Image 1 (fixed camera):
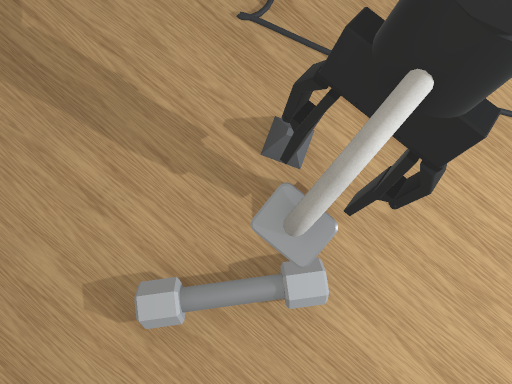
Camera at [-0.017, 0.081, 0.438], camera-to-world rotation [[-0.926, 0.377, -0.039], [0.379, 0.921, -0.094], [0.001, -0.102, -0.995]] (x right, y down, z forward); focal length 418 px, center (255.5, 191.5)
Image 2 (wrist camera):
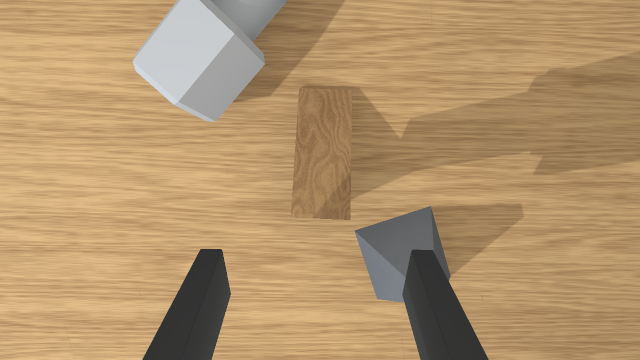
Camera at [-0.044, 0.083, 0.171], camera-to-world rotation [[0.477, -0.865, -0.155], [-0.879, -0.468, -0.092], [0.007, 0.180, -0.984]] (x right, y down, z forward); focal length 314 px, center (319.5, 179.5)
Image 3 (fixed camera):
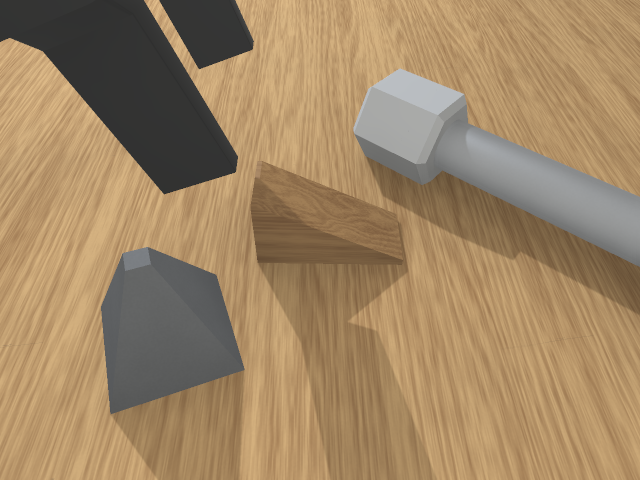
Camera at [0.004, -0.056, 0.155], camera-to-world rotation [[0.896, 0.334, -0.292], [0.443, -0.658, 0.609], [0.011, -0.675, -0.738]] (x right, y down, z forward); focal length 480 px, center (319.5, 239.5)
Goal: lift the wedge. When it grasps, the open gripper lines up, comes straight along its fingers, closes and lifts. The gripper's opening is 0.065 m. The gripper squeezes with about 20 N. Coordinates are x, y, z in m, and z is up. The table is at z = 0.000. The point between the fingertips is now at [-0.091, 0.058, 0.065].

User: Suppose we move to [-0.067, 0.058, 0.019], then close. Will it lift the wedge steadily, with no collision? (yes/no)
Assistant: yes

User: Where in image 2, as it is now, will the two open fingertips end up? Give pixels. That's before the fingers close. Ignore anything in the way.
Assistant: [273, 189] and [404, 190]

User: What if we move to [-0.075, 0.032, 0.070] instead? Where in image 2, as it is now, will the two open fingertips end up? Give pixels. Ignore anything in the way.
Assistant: [309, 274] and [495, 275]

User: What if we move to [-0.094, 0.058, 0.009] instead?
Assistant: [254, 228] and [374, 229]

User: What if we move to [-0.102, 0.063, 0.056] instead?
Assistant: [210, 279] and [374, 280]

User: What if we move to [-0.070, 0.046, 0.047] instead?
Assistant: [286, 223] and [443, 224]

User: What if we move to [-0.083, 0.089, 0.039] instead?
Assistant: [187, 197] and [338, 198]

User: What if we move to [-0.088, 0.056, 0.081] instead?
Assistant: [222, 292] and [430, 293]

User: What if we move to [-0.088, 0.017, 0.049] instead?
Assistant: [327, 290] and [479, 291]
